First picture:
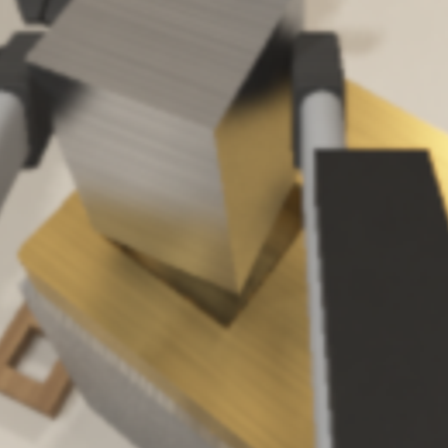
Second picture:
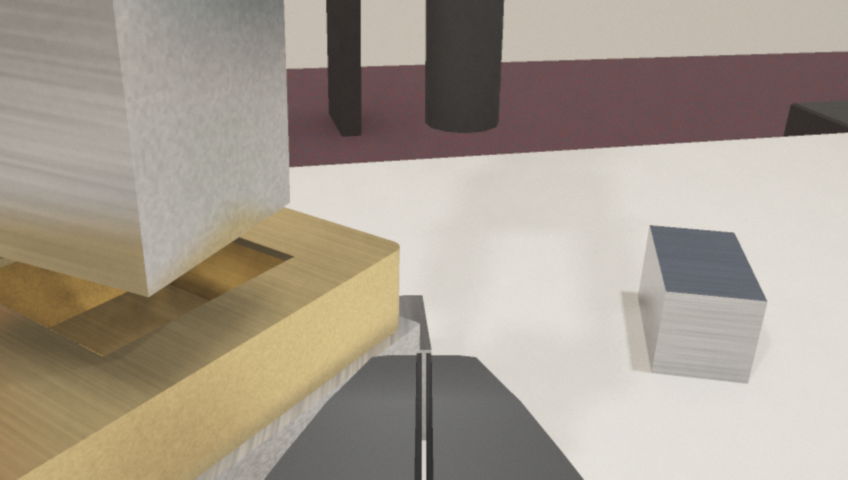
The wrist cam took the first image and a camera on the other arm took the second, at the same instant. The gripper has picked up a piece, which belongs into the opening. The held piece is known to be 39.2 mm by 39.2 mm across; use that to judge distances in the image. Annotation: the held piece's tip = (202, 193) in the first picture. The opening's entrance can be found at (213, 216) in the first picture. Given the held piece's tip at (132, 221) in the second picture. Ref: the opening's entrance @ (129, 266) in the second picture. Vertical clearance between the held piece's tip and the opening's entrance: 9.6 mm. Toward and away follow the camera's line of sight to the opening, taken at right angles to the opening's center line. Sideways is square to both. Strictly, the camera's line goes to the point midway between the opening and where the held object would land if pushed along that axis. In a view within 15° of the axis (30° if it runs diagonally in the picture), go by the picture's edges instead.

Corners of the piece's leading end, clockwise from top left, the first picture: (171, 107), (305, 157), (238, 294), (93, 230)
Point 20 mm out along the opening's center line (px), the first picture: (207, 177)
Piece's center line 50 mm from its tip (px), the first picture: (179, 72)
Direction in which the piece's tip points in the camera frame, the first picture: [0.03, 0.66, 0.75]
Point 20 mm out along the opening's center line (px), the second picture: (113, 160)
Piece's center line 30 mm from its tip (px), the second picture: (110, 45)
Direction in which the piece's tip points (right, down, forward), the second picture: [-0.04, 0.90, 0.43]
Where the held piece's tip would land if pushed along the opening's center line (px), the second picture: (139, 270)
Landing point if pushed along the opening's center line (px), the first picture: (205, 211)
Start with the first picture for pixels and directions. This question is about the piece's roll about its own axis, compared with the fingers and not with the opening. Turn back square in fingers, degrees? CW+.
-24.5°
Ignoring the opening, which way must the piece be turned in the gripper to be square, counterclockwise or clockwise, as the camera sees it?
It must be turned counterclockwise in the gripper.
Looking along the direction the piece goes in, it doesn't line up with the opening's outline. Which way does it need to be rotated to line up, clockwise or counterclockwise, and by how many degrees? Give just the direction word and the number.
clockwise 11.4
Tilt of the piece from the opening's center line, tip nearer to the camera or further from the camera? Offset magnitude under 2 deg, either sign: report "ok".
ok
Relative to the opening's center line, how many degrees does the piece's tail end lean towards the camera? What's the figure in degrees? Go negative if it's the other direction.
-0.9
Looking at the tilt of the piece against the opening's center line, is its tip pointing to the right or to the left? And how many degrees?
Right, 0.8 deg
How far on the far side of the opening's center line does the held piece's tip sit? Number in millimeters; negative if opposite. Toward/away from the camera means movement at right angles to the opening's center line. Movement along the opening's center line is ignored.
1.9
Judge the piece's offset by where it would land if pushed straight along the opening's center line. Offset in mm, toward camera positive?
-1.9 mm
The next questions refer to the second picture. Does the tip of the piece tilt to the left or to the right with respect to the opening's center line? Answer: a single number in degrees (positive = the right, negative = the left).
-0.7
